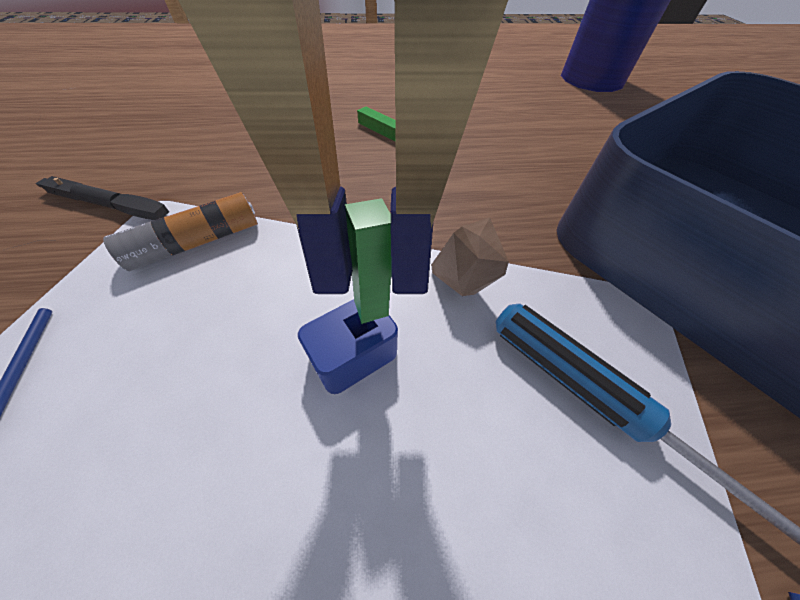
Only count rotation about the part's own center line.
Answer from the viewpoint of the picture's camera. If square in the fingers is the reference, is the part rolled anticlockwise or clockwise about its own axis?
anticlockwise
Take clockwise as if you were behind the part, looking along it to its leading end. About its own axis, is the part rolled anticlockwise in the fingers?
yes
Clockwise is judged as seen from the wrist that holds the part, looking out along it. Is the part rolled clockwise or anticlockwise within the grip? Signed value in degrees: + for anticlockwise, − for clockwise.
+20
